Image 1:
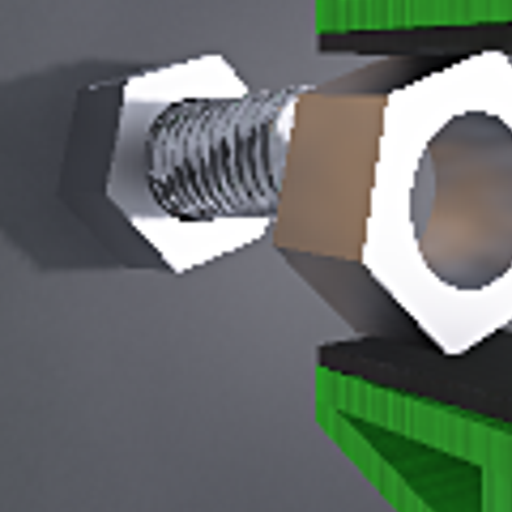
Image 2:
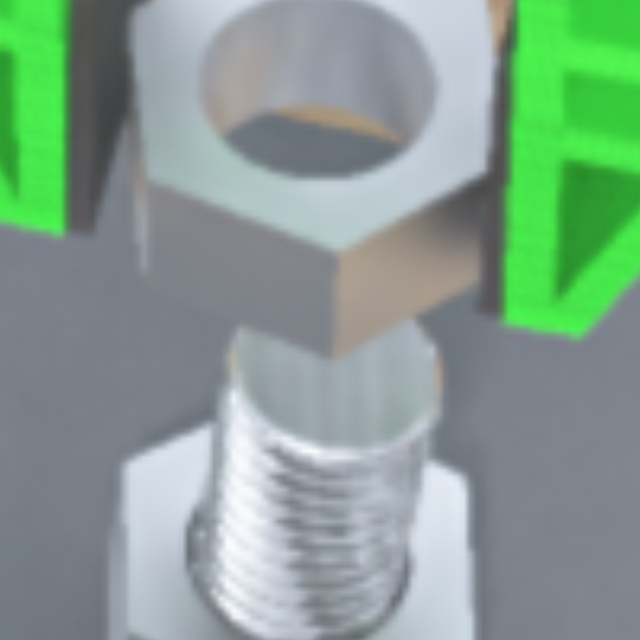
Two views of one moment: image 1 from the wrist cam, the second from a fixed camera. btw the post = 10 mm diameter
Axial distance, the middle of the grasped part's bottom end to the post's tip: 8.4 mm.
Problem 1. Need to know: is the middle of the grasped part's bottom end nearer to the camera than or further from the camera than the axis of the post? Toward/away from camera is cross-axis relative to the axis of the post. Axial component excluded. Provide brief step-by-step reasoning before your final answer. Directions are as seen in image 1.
Image 1: leading end at (376, 189), post at (322, 151)
Image 2: leading end at (312, 199), post at (336, 368)
Let g be the gap along the axis, d the offset away from image 1's camera, and s the offset downward in image 1
s ≈ 2.8 mm
In image 1 it looks 3.3 mm out along the axis: 0.66 g + 0.75 d - 0.02 s = 3.3
In image 2 it looks 7.2 mm out along the axis: 0.56 g - 0.83 d + 0.04 s = 7.2
Solving: g = 8.4 mm, d = -2.9 mm
Final answer: nearer

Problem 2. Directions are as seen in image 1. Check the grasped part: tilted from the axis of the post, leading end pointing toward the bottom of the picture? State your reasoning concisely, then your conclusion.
Leading end at (376, 189)
10 mm back along its center line: (494, 202)
If it were straight, that would be at (495, 186)
The difference has a component of 15.9 px toward the bottom of the picture
At about 17.36 px/mm, that's 15.9 / 17.36 = 0.9 mm
Its tail end leans asin(0.9 / 10) = 5° that way, so its leading end points toward the top of the picture
Final answer: no

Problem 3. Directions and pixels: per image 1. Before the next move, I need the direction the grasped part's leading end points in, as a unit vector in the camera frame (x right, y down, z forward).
[-0.60, 0.00, 0.80]

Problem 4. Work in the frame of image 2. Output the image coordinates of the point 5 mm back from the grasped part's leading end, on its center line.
(315, 132)

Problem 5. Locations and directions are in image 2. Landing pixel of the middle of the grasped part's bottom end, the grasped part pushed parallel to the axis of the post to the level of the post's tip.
(291, 302)

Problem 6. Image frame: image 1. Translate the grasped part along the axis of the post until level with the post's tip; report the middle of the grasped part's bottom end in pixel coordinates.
(294, 192)
